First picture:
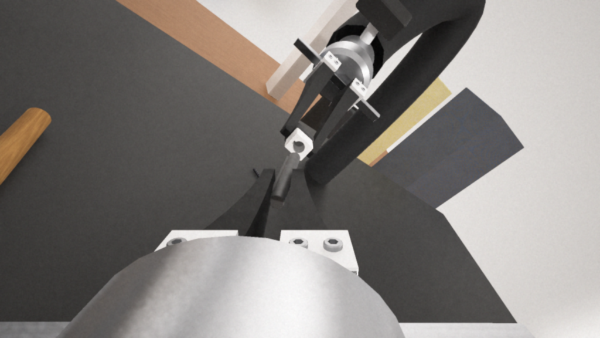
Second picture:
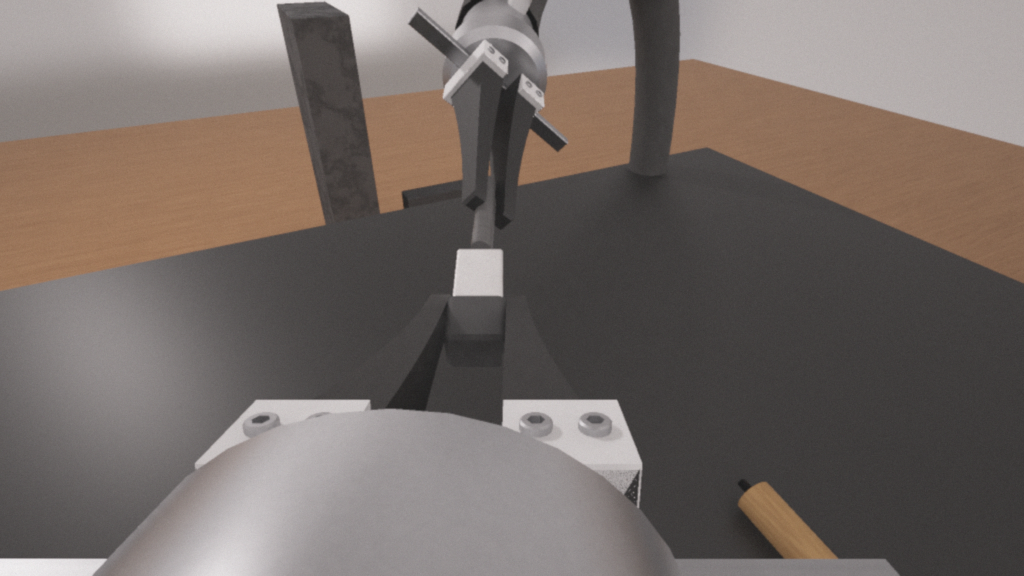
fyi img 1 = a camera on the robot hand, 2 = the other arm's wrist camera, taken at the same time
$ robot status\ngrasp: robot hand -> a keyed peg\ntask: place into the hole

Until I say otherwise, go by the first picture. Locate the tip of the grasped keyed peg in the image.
[294, 157]
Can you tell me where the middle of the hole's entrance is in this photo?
[298, 147]
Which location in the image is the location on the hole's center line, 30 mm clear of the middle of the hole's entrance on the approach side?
[298, 158]
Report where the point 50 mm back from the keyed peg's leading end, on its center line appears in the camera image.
[280, 193]
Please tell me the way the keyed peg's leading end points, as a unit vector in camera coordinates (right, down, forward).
[0.14, -0.41, 0.90]
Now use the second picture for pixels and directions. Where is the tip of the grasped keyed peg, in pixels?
[480, 248]
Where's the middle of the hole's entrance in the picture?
[480, 262]
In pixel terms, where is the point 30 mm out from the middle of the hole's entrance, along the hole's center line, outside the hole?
[483, 211]
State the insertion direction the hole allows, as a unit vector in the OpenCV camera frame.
[0.00, 0.72, -0.69]
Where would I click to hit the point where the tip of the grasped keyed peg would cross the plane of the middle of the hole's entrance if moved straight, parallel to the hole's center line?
[479, 271]
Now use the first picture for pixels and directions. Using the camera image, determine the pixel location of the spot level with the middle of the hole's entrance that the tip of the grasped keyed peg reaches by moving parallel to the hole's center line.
[295, 152]
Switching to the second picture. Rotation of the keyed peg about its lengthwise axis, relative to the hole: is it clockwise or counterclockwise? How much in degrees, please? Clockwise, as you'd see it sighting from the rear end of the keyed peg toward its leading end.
Counterclockwise, 43°
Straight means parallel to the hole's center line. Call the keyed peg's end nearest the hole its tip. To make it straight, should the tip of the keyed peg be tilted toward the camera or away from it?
The tip should be tilted 10° away from the camera.
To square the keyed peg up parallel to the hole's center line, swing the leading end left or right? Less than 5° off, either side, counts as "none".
none
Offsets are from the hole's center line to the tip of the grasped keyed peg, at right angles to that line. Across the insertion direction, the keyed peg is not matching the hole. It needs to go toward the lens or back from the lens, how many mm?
Toward the lens, 4.8 mm.
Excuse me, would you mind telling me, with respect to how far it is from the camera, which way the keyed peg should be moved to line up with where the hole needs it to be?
Nearer the camera
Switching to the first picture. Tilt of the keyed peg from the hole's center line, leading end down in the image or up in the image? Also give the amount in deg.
Up, 7°
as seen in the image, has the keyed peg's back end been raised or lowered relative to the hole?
it's been lowered.
